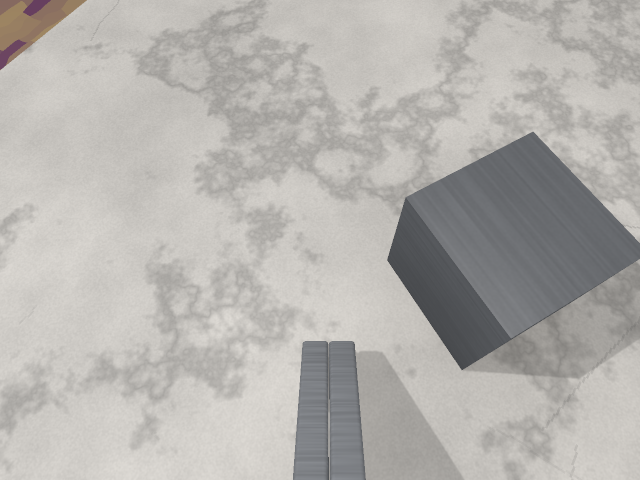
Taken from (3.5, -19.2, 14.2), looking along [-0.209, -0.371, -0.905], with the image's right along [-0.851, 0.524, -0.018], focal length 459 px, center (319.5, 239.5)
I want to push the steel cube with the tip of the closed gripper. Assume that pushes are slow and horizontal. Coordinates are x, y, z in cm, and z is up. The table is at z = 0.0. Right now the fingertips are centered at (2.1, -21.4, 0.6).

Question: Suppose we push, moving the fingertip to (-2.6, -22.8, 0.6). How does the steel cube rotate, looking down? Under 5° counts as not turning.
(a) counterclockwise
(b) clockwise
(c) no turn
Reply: b
